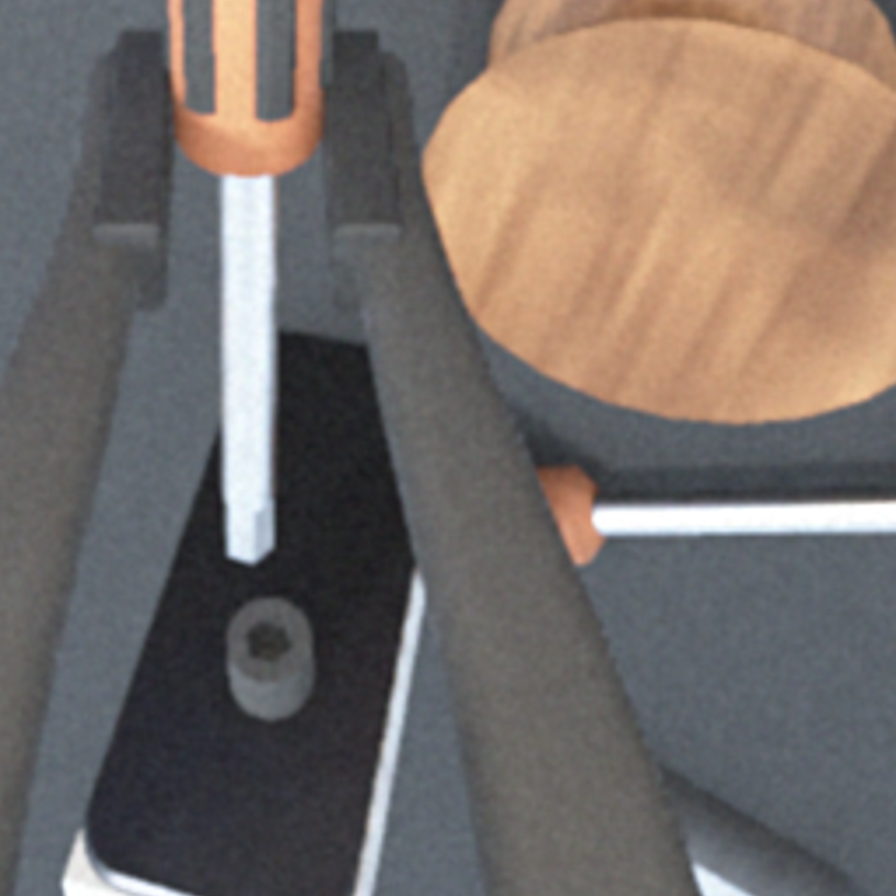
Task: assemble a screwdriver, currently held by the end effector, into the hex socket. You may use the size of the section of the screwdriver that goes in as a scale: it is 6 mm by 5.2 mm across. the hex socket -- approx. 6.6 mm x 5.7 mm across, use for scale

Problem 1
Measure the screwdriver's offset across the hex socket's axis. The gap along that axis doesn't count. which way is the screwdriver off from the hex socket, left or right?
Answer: left
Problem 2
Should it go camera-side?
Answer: No.
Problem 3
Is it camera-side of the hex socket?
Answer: Yes.
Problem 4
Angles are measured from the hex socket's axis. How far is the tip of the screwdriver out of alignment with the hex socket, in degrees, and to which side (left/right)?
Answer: 3.0 degrees, left
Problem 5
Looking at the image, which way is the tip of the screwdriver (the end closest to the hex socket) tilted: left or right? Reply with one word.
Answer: left
